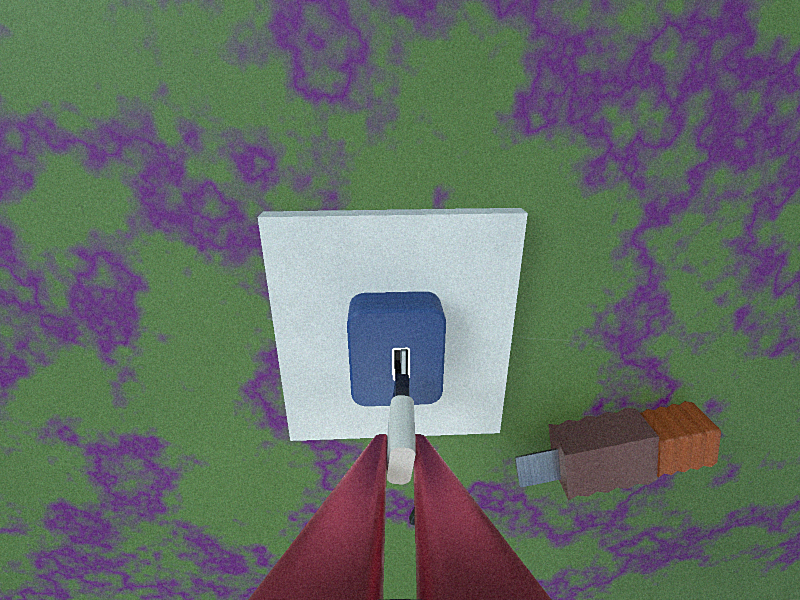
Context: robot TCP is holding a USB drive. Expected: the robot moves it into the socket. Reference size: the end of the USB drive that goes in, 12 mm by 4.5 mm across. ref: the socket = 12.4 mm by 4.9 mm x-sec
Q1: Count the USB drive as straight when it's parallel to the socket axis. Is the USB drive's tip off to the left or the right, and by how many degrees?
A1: The right, 3°
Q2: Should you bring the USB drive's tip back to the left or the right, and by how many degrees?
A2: The left, 3°
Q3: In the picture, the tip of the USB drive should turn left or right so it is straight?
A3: left
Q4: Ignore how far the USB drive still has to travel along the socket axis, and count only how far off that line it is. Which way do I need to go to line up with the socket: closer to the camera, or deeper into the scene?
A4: Closer to the camera.
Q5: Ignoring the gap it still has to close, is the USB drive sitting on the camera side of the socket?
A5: No
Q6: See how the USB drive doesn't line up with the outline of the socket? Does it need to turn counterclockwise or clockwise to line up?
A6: counterclockwise
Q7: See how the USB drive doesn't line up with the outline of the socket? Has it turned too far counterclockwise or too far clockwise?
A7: clockwise
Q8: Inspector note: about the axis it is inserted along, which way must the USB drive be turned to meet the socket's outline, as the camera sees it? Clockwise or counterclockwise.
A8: counterclockwise
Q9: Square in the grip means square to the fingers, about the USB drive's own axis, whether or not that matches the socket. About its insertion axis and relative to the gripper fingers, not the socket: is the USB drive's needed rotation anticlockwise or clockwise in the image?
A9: anticlockwise
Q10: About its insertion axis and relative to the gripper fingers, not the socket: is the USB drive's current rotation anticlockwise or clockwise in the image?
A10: clockwise
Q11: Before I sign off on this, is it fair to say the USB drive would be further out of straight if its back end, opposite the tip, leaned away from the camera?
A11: Yes
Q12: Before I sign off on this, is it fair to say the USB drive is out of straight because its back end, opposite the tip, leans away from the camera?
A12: Yes
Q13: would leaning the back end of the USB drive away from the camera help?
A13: no
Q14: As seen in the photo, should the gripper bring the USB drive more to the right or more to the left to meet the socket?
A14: It should bring it more to the right.
